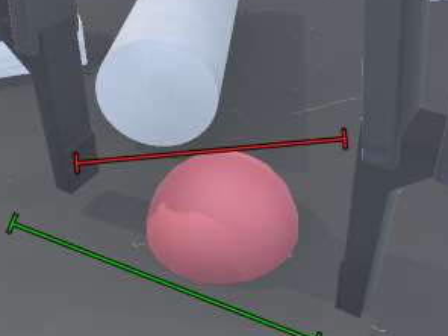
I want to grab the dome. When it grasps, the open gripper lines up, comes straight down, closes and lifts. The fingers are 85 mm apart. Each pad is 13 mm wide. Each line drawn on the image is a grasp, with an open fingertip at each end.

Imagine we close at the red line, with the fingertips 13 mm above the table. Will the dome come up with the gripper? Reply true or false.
false
